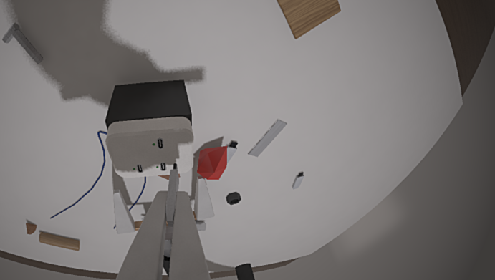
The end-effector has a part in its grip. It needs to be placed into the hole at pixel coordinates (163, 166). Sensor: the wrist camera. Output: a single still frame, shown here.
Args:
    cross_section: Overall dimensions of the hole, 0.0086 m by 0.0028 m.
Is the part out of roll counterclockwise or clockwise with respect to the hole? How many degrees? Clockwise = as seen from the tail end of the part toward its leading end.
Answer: Can't tell exactly from this view: somewhere between 22° clockwise and 10° counterclockwise. I'd look again from closer, or from another side.
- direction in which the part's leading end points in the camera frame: [0.00, -0.66, 0.75]
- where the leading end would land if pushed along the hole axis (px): [174, 159]
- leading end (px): [175, 166]

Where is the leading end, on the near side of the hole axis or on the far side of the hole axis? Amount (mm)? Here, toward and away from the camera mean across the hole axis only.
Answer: 6.2 mm to the near side

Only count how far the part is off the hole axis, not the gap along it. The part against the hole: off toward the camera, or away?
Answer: toward the camera

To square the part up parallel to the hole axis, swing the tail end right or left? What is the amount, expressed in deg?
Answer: 10° right

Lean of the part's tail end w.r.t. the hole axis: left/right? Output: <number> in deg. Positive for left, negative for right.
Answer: 10
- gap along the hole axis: 6.4 mm

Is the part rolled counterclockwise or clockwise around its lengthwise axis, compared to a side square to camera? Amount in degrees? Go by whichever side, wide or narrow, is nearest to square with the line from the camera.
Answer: Hard to tell from this view: somewhere between 8° clockwise and 24° counterclockwise. A closer look or another angle would help.
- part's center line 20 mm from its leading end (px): [173, 191]
